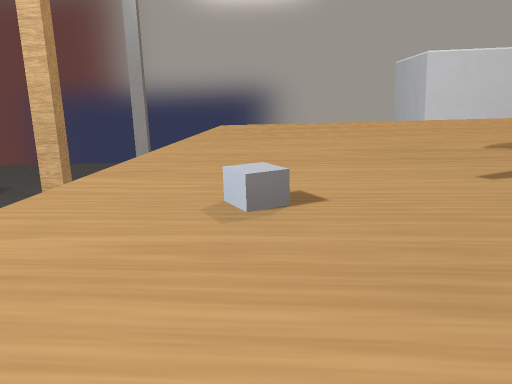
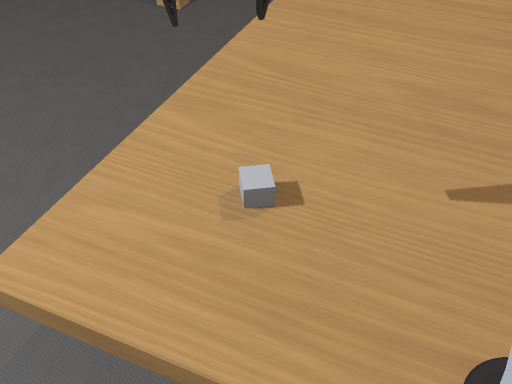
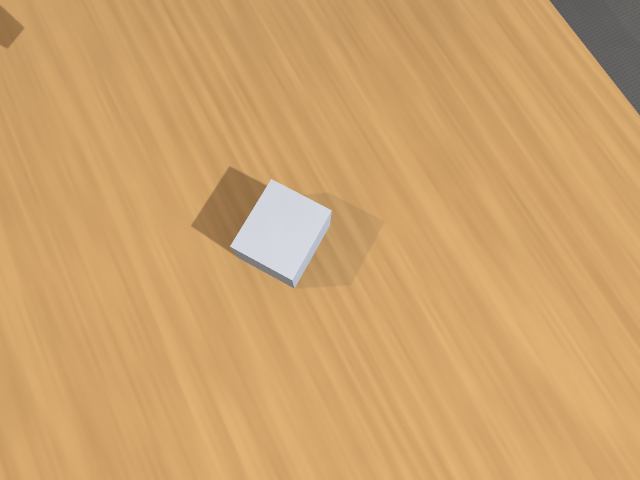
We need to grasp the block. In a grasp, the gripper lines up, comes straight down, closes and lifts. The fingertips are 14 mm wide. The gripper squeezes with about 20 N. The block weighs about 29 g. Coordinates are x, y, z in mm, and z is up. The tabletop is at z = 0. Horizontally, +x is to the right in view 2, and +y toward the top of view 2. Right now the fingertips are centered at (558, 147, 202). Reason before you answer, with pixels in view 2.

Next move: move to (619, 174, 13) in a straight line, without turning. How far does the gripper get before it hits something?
Path of the gripper's tip: (217, 19) to (284, 173)
Height above the table: 202 mm to 13 mm
After 189 mm, a finger hits the block at (248, 166).
Answer: About 189 mm
